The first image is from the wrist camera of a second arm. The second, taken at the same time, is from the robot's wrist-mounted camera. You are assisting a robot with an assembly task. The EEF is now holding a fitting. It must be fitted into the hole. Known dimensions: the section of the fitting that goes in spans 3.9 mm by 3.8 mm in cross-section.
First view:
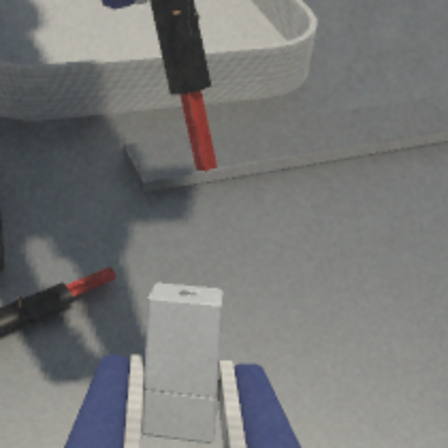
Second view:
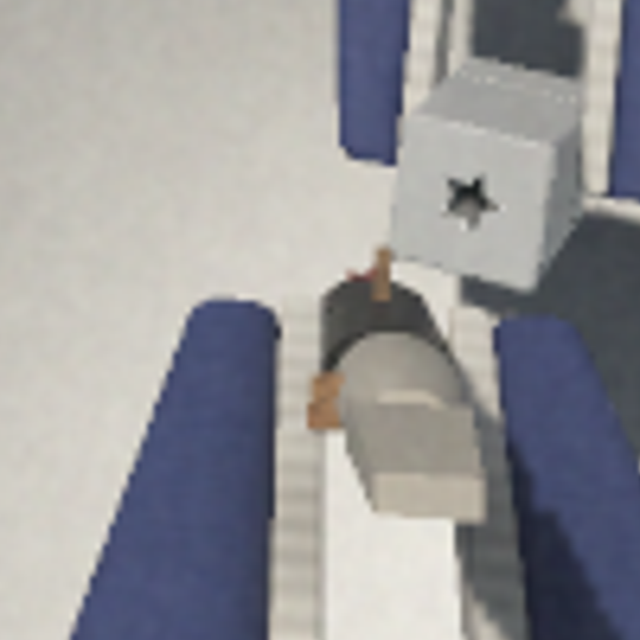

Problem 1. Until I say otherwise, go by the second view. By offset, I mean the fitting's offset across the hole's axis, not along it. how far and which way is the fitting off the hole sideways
2.7 mm left
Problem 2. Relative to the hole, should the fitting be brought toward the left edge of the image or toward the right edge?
It should be brought toward the right edge.
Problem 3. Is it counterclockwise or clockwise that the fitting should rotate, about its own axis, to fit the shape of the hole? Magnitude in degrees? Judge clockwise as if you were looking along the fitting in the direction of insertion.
Can't tell exactly from this view: somewhere between 16° clockwise and 15° counterclockwise. I'd look again from closer, or from another side.
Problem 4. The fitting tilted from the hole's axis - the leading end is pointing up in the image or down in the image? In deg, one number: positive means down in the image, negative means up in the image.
+12
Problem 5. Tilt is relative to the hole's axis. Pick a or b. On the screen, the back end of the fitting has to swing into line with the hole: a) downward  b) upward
a
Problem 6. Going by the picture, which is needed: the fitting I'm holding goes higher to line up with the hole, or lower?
higher
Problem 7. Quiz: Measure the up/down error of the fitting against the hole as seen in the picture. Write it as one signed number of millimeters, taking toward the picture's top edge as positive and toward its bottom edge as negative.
-0.9 mm
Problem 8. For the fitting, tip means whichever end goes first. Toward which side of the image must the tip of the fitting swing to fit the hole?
Right
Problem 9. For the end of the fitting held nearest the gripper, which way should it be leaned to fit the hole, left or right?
left
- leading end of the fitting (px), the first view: [207, 168]
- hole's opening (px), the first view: [186, 292]
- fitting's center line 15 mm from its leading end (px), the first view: [190, 88]
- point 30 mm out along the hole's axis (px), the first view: [195, 125]
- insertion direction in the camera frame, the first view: [-0.06, 1.00, -0.01]
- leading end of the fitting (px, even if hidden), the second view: [367, 289]
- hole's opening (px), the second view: [468, 202]
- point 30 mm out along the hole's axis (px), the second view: [377, 312]
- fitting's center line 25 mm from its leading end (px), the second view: [379, 327]
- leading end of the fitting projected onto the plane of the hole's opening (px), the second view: [436, 209]
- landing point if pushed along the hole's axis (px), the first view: [200, 292]
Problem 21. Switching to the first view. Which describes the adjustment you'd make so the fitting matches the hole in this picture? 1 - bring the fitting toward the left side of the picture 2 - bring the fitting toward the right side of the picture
1
